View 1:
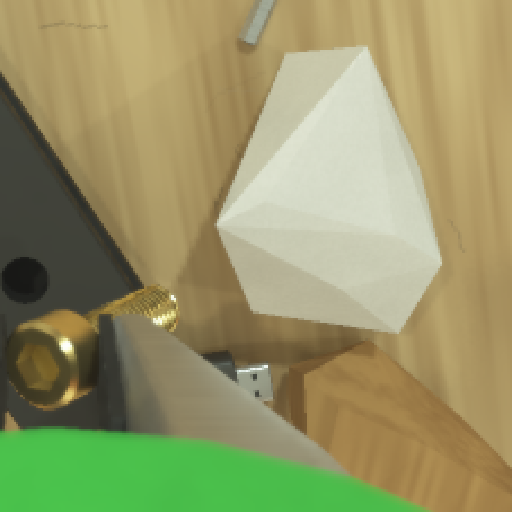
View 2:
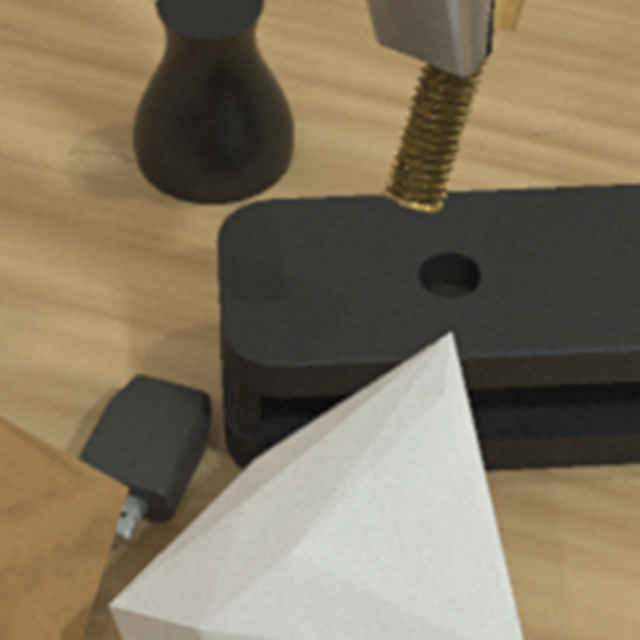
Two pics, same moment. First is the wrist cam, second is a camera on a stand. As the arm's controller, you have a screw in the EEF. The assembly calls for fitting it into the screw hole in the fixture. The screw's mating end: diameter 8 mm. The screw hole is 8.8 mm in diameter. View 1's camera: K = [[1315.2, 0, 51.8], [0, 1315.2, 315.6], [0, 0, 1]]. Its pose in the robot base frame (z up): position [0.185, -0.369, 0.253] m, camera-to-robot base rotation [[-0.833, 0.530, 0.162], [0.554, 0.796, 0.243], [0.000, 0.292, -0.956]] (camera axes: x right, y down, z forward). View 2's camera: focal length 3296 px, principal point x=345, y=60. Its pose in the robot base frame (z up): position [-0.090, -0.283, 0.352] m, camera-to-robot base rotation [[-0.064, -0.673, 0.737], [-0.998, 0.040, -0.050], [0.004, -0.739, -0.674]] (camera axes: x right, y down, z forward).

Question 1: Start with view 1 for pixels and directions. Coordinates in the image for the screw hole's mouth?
x=24, y=280
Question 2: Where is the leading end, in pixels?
x=158, y=309
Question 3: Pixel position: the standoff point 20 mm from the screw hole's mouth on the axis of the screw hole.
x=22, y=312
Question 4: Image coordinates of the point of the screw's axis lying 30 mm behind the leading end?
x=46, y=362
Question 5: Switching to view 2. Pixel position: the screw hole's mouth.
x=449, y=275
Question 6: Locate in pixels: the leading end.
x=411, y=201
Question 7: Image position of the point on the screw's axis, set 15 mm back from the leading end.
x=446, y=89
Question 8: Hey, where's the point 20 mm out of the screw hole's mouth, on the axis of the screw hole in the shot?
x=453, y=171
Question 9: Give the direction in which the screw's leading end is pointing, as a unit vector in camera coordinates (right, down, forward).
[-0.28, 0.94, 0.19]
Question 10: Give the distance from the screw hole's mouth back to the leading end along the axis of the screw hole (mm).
35.1 mm
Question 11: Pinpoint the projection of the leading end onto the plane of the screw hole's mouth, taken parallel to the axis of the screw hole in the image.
x=406, y=388
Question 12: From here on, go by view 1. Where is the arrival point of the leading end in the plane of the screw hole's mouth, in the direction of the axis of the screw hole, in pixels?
x=143, y=253
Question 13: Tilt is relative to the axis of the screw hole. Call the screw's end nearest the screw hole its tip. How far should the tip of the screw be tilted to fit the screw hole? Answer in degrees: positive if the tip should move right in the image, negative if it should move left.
-35°
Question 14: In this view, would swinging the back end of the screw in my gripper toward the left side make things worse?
Yes
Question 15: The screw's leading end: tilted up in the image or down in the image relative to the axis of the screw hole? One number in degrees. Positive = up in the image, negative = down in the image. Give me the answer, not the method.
0
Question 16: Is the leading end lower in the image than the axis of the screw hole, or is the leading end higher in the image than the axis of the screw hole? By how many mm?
higher, 5.1 mm
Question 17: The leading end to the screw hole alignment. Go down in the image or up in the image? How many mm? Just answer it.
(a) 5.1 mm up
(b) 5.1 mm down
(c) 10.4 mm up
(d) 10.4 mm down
b
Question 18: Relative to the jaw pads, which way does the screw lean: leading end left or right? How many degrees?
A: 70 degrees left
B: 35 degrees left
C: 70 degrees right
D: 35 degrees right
D
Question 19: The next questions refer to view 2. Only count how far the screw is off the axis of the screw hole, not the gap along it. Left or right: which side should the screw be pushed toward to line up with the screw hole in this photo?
right
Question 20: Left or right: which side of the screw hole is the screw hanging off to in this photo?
left
